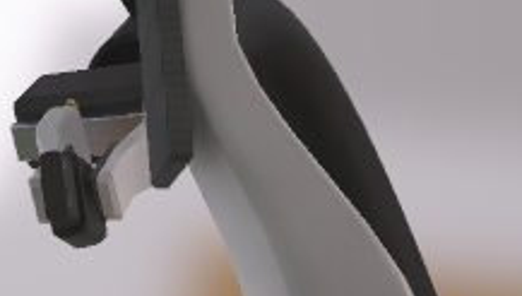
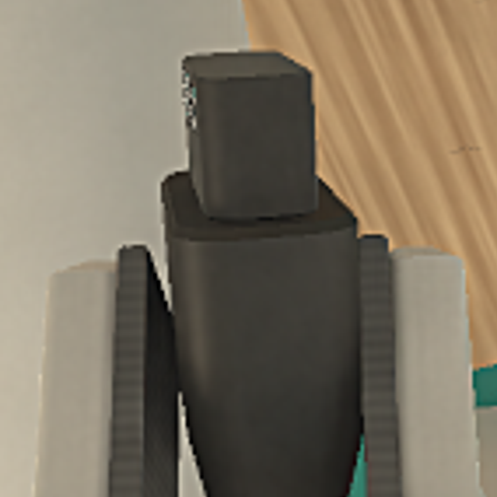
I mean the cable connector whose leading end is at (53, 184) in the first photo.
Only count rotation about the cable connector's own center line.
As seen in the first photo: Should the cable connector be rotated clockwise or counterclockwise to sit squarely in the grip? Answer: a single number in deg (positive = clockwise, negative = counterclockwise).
10
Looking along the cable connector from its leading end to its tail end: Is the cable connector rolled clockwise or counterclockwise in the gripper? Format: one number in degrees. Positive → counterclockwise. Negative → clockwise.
10
